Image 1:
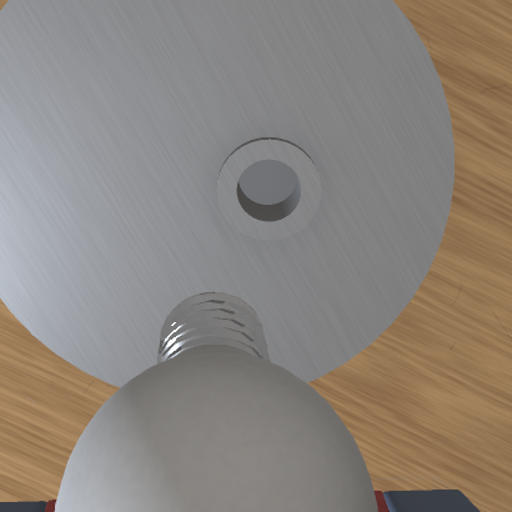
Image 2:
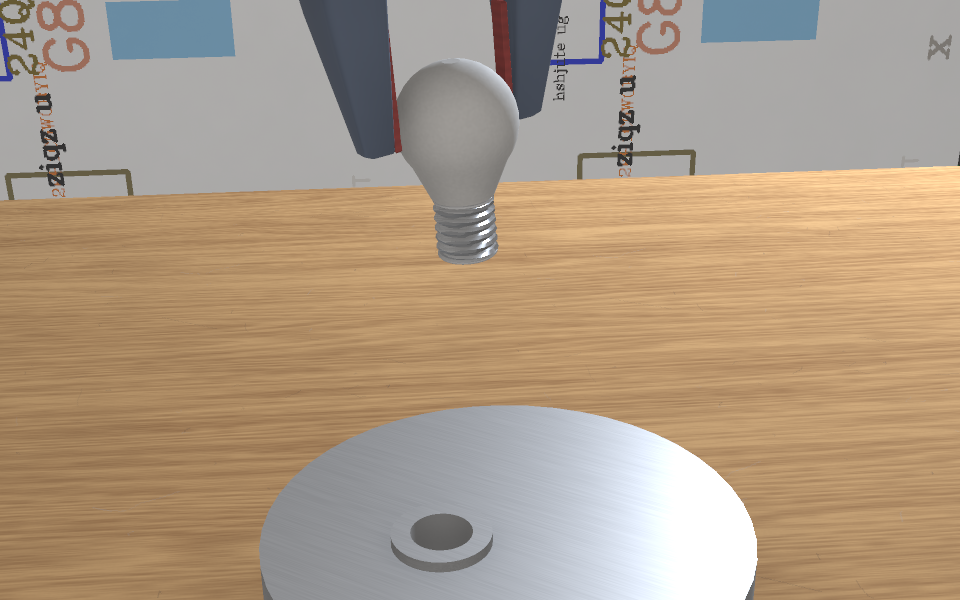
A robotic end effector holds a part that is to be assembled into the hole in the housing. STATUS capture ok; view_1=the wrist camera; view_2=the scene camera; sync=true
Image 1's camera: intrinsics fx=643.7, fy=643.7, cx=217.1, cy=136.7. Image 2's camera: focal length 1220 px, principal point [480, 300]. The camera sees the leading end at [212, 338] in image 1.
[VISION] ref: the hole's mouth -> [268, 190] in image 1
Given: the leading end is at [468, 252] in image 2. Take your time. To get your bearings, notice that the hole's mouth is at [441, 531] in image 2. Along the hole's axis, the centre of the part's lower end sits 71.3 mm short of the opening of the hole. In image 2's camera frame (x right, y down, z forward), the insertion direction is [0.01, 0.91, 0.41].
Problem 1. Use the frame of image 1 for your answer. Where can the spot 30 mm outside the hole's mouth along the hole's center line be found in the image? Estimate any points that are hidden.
[272, 232]
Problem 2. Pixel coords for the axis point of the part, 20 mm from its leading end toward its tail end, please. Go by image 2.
[460, 168]
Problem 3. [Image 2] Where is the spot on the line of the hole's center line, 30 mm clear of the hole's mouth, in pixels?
[438, 424]
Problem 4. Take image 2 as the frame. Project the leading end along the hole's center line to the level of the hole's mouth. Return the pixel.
[472, 519]
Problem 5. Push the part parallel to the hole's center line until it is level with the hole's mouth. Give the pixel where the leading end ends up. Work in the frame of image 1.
[231, 192]
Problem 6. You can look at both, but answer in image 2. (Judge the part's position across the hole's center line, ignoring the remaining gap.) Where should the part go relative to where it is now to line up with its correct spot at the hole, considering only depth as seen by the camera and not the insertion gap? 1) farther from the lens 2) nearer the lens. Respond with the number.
2
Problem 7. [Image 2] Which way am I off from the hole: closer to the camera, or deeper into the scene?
Deeper into the scene.
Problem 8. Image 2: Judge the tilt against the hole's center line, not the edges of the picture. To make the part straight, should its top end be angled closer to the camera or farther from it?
It should be angled farther from the camera.
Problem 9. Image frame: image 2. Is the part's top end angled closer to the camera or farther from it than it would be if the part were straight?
It's angled closer to the camera.
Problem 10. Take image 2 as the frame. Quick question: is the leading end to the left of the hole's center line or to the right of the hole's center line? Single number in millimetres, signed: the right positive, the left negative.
7.7
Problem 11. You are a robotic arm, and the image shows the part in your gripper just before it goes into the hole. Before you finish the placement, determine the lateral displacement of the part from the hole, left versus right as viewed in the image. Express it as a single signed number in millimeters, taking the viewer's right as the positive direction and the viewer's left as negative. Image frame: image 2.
+7.7 mm
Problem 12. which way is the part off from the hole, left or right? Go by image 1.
left
